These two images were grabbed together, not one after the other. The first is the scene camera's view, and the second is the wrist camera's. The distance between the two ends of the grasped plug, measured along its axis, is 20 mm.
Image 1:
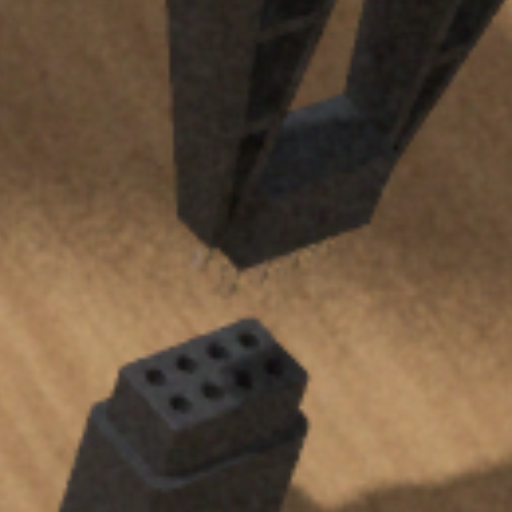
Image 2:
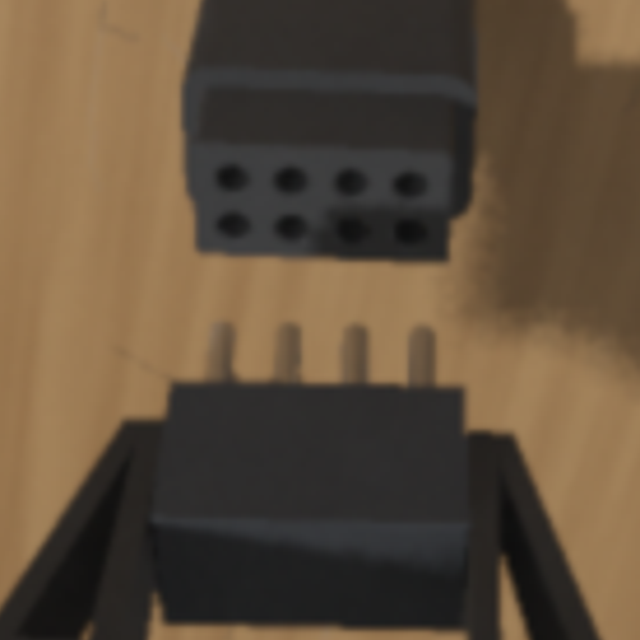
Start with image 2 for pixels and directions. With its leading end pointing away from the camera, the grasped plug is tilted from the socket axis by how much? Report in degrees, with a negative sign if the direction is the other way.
-3
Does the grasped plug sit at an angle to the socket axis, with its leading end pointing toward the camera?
Yes
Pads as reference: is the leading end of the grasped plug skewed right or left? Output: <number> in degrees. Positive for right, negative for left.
-1
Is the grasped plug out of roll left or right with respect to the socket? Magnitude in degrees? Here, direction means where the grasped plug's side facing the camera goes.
1 deg left
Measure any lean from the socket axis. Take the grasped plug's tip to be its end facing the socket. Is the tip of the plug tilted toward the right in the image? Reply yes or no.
no
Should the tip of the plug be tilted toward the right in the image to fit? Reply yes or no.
yes
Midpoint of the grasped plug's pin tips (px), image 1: (257, 261)
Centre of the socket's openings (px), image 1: (216, 370)
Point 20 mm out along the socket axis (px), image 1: (254, 254)
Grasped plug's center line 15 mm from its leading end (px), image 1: (293, 175)
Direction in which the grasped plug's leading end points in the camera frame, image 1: [-0.27, 0.77, 0.58]
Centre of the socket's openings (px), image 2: (321, 207)
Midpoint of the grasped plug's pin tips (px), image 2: (323, 356)
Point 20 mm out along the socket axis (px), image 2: (303, 375)
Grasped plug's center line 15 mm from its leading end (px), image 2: (314, 516)
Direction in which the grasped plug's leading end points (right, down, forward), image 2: [0.04, -0.53, 0.84]
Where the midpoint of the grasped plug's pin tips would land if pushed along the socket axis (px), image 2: (337, 206)
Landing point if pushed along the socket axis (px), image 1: (223, 366)
